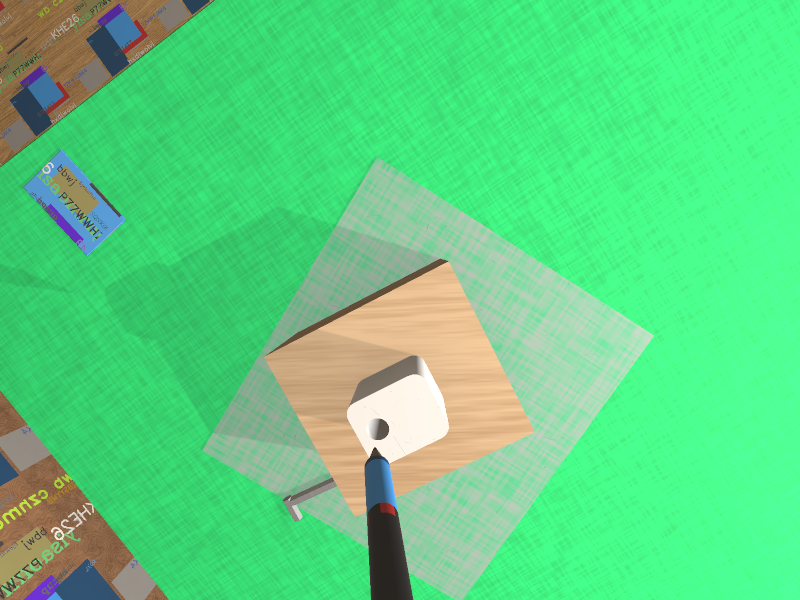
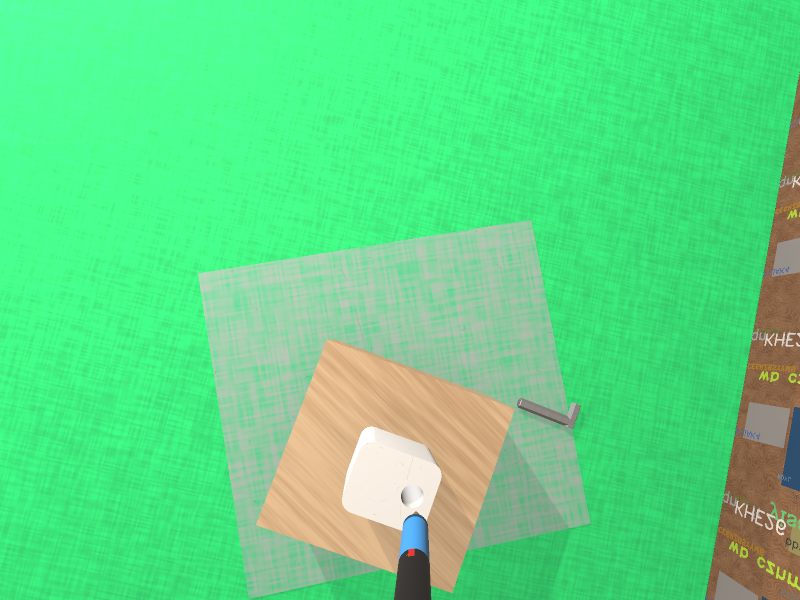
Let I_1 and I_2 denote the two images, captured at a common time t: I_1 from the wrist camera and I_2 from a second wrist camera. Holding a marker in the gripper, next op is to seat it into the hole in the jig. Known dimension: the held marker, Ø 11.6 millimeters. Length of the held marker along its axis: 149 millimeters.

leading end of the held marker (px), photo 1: (374, 448)
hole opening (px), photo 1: (377, 429)
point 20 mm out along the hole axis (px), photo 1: (374, 444)
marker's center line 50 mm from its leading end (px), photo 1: (380, 498)
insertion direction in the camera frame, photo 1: [0.02, -0.14, 0.99]
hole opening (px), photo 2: (412, 496)
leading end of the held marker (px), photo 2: (416, 512)
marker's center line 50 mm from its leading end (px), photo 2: (414, 550)
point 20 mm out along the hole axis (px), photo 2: (415, 509)
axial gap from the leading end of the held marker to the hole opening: 0.0247 m
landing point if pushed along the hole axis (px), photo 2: (411, 495)
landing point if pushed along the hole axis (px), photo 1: (378, 429)
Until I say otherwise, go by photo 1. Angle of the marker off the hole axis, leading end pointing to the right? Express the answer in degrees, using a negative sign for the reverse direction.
-6.8
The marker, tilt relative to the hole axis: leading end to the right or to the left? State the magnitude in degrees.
left, 6.8 deg
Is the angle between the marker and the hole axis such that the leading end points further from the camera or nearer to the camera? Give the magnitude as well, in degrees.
further, 3.3 deg
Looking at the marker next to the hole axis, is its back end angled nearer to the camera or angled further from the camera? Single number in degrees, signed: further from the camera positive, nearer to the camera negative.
-3.3
